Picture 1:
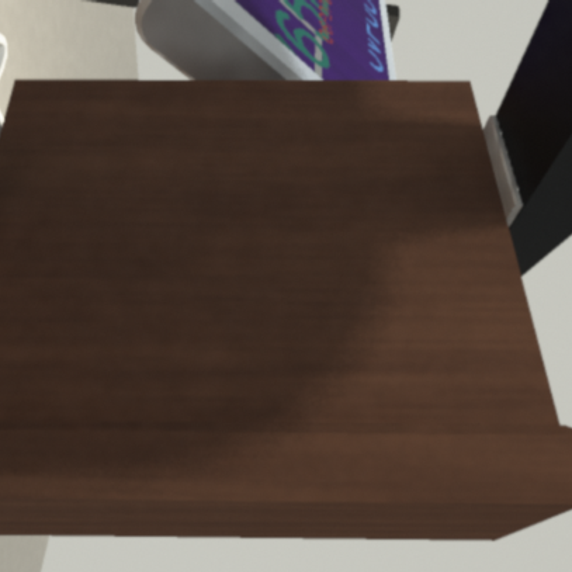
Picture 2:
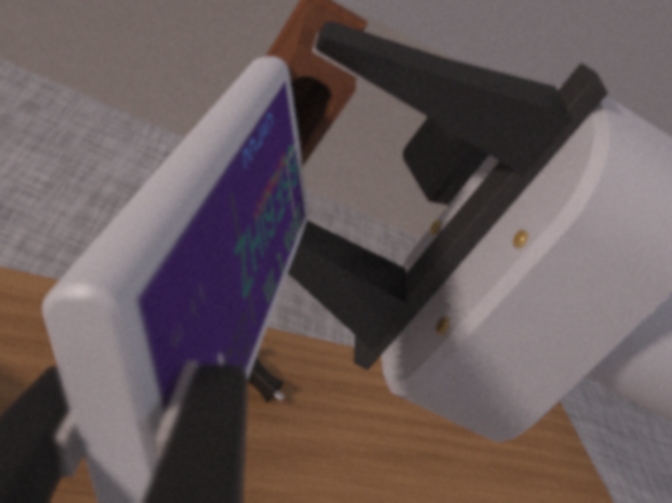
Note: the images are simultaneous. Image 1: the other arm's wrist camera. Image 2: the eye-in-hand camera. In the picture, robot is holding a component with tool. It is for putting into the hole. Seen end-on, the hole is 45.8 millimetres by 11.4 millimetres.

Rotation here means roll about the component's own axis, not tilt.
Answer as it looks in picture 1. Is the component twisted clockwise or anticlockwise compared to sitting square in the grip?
Clockwise

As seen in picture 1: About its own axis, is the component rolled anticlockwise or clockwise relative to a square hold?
Clockwise

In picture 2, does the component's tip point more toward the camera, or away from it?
Away

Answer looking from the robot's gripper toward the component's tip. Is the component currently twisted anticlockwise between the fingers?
Yes

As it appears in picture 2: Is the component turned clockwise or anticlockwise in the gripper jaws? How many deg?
Anticlockwise, 6 deg
